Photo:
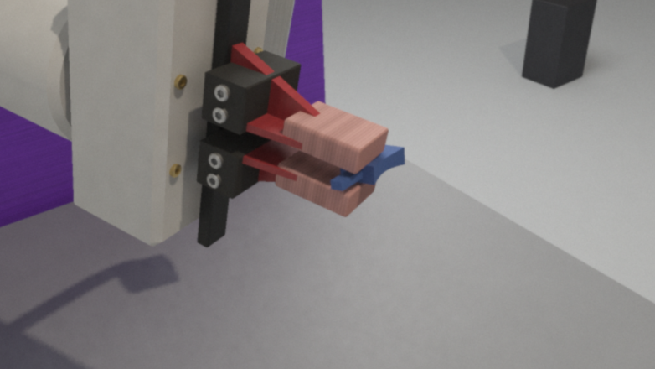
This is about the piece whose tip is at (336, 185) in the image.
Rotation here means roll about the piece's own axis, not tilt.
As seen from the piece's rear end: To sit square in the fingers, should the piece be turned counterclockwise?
yes
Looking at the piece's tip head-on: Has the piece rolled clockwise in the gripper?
no
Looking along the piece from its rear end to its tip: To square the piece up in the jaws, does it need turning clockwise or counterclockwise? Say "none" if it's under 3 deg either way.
counterclockwise
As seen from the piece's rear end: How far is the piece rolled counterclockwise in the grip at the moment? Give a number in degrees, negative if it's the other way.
-17
